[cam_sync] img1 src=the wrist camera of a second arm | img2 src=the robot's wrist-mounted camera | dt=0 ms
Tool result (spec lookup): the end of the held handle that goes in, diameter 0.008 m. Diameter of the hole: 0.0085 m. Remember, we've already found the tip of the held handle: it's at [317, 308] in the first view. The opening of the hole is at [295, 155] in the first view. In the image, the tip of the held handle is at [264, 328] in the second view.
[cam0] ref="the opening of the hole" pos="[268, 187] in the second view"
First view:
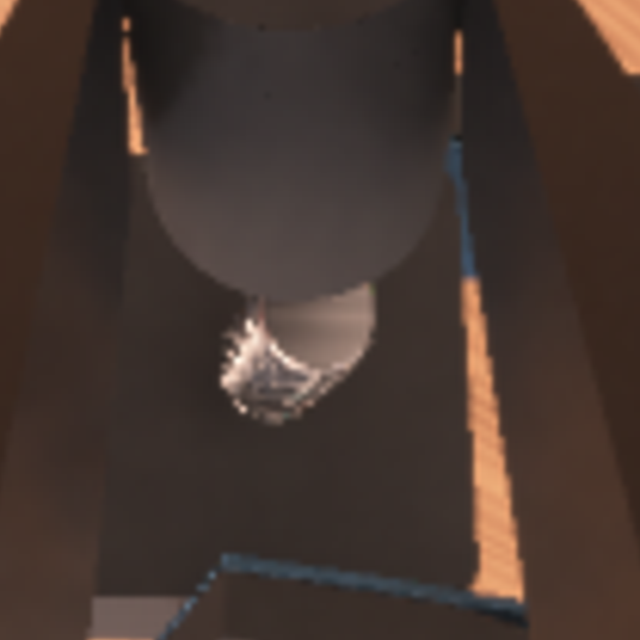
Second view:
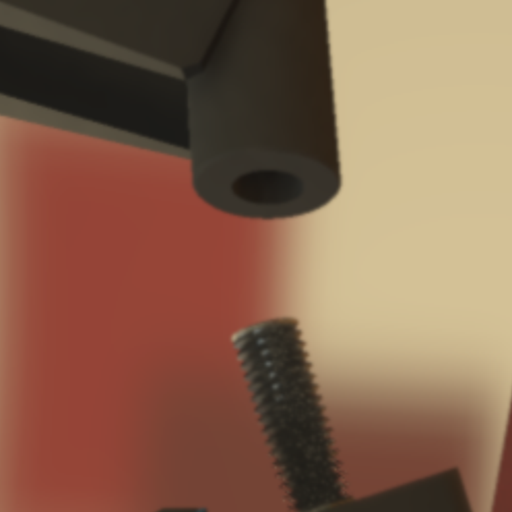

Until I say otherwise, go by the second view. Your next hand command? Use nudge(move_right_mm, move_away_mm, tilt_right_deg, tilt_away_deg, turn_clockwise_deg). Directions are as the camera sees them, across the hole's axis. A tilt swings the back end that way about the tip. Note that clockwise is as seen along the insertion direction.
nudge(1.5, 1.1, -13, -7, 0)

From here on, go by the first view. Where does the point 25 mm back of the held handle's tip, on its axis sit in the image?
[265, 372]

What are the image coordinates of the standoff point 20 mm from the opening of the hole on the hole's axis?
[298, 302]

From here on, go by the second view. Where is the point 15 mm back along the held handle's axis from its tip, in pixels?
[305, 455]

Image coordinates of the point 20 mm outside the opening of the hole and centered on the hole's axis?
[279, 349]

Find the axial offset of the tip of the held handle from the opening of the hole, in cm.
1.79 cm

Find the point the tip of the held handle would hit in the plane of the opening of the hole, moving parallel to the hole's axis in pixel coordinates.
[255, 183]

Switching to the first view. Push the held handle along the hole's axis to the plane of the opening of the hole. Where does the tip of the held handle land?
[318, 176]

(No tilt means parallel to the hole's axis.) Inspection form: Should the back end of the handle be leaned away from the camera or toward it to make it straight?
The back end should be leaned 12.3° toward the camera.

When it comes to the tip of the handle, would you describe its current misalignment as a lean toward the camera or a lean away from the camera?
Toward

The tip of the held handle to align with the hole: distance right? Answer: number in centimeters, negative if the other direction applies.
-0.13
